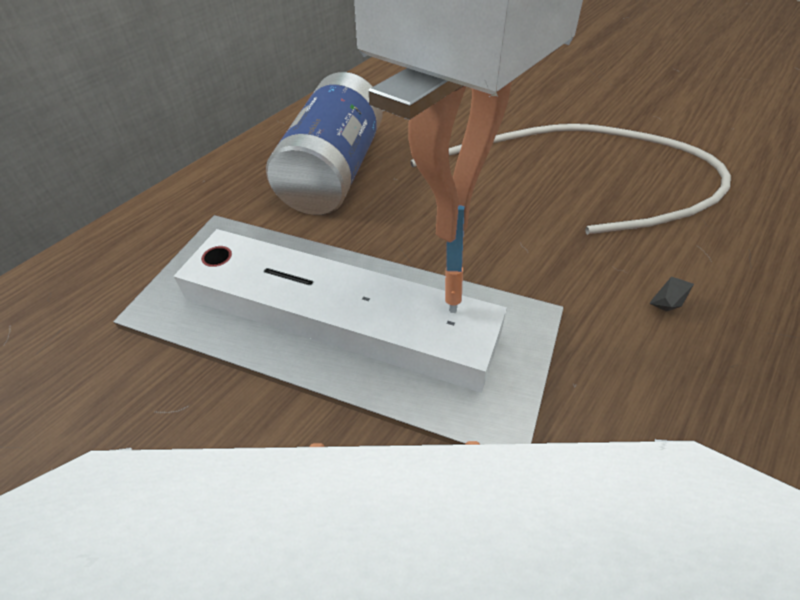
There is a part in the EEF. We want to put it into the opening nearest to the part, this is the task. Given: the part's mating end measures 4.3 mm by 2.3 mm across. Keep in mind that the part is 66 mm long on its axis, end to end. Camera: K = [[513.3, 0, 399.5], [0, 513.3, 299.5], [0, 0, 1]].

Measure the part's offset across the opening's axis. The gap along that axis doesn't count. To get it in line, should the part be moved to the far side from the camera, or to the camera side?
To the camera side, 7.4 mm.
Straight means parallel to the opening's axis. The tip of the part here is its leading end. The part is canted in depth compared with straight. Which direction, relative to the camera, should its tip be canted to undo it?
Away from the camera
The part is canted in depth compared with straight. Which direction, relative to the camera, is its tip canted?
Toward the camera
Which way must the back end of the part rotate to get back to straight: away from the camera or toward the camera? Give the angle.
Toward the camera, 9.1°
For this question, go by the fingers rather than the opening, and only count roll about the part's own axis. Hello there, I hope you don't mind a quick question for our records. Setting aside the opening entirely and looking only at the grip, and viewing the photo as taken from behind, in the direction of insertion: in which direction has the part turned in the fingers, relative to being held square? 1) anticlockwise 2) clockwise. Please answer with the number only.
1
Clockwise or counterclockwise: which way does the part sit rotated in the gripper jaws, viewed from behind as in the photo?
Counterclockwise
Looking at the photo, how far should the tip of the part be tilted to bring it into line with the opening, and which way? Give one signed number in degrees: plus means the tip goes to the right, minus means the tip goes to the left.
-2.7°
